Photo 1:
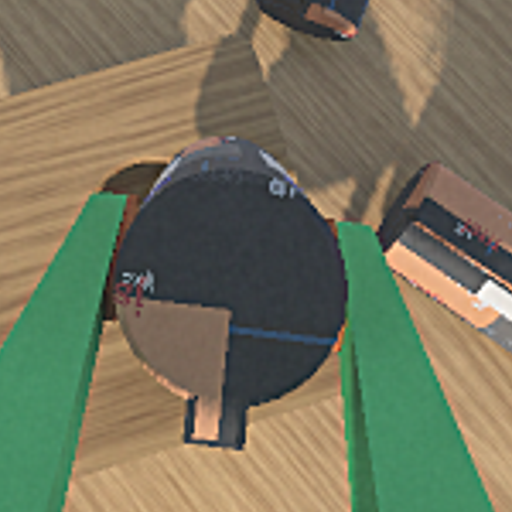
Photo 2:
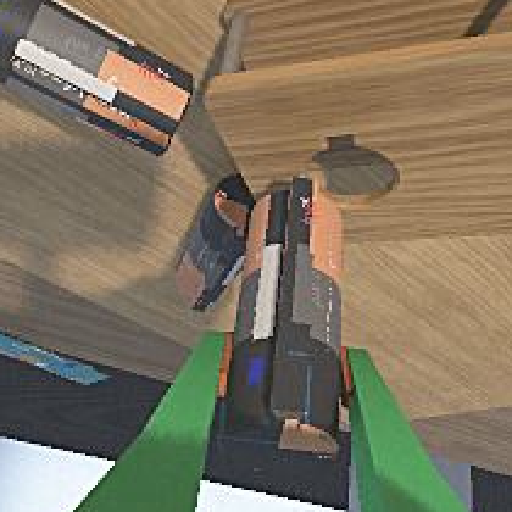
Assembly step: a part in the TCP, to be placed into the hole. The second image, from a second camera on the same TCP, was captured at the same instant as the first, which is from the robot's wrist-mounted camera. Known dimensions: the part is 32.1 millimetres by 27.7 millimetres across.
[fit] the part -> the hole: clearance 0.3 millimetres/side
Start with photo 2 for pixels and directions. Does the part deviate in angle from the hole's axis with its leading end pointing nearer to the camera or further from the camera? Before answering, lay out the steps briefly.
If it were straight, the part would be seen about 55° from end-on
It's seen about 46° from end-on
Its rear end leans 55 - 46 = 9° nearer to the camera, so its leading end points further from the camera
Answer: further
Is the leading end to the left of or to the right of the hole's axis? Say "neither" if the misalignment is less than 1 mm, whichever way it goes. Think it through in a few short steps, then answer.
Leading end at [296, 220], hole at [349, 179]
Gap along the axis ≈ 14.1 mm
Pushed straight in, it lands at [301, 183]
Its miss has a component of 47.9 px to the left
Scale that way ≈ 3.24 px/mm
Offset = 47.9 / 3.24 = 14.8 mm
Answer: left
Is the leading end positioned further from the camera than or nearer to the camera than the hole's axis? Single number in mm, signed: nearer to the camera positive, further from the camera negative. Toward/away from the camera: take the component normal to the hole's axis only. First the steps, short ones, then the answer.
Leading end at [296, 220], hole at [349, 179]
Gap along the axis ≈ 14.1 mm
Pushed straight in, it lands at [301, 183]
Its miss has a component of 8.4 px further from the camera
Scale that way ≈ 2.02 px/mm
Offset = 8.4 / 2.02 = 4.2 mm
Answer: -4.2
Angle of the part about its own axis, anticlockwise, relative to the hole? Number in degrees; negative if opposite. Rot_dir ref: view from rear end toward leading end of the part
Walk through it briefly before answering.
Across its leading end, its midline runs from [255, 214] to [337, 225]
Matched to the hole, that would run from [256, 225] to [337, 214]
So it's rolled about 23° clockwise
Answer: -23
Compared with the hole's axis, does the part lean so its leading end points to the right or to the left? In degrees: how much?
2° left
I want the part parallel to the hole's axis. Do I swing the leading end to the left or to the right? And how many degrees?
2° right
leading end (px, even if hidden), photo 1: [223, 205]
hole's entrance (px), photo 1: [151, 226]
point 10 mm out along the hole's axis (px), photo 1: [150, 226]
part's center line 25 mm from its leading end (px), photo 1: [225, 225]
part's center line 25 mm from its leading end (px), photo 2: [291, 285]
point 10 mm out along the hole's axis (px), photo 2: [347, 205]
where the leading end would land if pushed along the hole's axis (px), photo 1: [220, 207]
